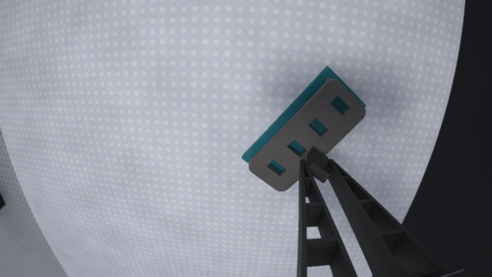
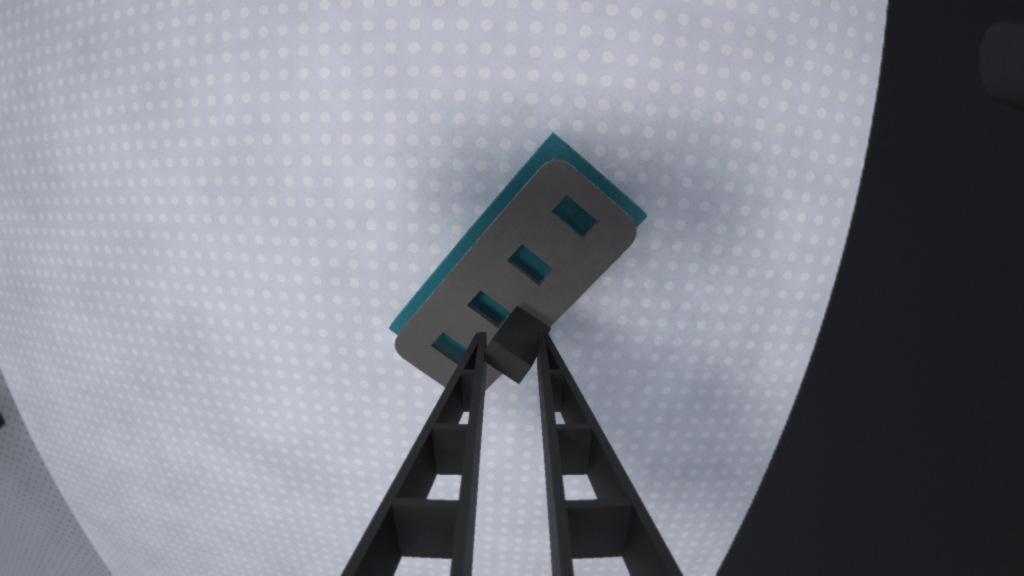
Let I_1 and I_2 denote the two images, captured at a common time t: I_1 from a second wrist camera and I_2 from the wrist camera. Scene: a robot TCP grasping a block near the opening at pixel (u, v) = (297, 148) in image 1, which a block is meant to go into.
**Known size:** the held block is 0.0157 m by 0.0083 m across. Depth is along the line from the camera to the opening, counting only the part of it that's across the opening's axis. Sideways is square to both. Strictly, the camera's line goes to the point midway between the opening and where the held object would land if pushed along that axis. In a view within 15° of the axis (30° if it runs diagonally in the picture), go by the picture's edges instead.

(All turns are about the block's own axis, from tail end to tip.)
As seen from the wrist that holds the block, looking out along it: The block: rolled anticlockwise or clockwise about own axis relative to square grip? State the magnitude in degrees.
31 degrees clockwise
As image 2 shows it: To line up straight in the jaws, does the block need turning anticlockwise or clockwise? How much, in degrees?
31 degrees anticlockwise
